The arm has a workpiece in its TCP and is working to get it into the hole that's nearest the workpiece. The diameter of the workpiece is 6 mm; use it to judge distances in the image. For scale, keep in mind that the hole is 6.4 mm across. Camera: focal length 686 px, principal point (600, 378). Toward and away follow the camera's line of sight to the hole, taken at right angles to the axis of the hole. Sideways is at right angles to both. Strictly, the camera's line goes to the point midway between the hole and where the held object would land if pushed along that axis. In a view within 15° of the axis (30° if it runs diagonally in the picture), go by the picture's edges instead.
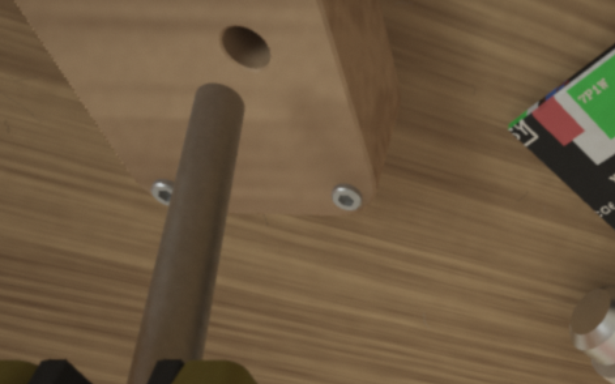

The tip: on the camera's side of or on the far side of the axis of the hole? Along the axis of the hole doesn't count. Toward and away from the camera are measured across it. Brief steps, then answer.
Tip at (221, 99), hole at (246, 49)
Gap along the axis ≈ 10.2 mm
Pushed straight in, it lands at (242, 56)
Its miss has a component of 8.0 px away from the camera
Scale that way ≈ 5.46 px/mm
Offset = 8.0 / 5.46 = 1.5 mm
Answer: far side
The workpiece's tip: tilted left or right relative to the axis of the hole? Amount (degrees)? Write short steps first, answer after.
Tip at (221, 99)
30 mm back along its center line: (188, 258)
If it were straight, that would be at (138, 259)
The difference has a component of 43.9 px right
At about 10.58 px/mm, that's 43.9 / 10.58 = 4.1 mm
Its tail end leans asin(4.1 / 30) = 8° that way, so its tip points left
Answer: left, 8 degrees
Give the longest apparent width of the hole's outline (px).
54 px
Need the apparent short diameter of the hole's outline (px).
35 px
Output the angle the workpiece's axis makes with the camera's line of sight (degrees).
37 degrees
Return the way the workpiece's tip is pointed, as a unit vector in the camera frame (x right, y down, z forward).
[-0.18, -0.82, 0.54]
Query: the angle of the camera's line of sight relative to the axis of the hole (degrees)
39 degrees
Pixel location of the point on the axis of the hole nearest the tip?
(224, 91)
